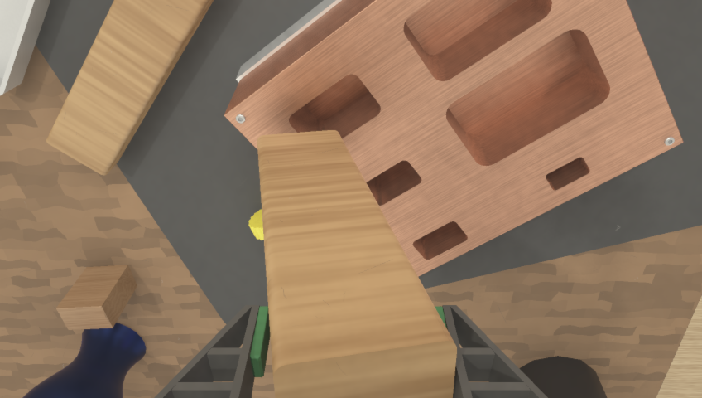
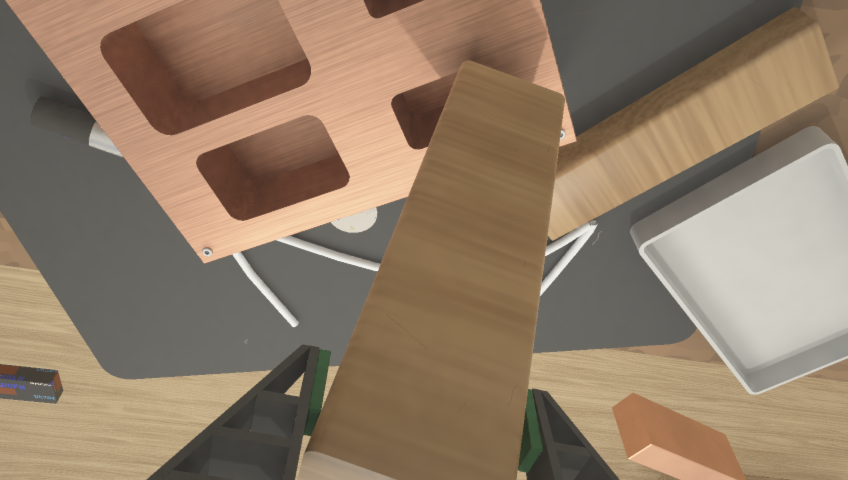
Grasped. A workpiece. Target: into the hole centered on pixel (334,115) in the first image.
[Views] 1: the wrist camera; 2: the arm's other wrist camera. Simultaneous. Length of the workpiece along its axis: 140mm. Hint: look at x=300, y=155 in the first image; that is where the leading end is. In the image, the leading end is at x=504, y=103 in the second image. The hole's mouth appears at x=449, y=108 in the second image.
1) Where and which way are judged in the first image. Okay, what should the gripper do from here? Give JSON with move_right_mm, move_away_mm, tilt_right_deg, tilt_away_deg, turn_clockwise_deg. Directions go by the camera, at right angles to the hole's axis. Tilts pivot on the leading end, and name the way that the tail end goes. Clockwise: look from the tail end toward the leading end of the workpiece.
{"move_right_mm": 13.4, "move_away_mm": -14.6, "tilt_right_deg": -9, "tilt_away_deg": 12, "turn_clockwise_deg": -37}
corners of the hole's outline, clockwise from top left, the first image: x=285, y=119, x=353, y=70, x=384, y=110, x=317, y=154
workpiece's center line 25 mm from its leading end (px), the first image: x=306, y=176
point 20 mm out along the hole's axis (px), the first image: x=333, y=136
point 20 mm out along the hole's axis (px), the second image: x=451, y=132
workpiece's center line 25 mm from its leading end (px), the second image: x=493, y=144
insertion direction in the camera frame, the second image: [0.00, -0.59, 0.81]
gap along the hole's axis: 14.4 mm
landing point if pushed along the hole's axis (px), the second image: x=500, y=87
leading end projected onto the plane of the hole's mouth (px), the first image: x=302, y=139
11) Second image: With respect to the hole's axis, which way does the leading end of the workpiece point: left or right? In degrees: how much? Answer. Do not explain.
14.5° right
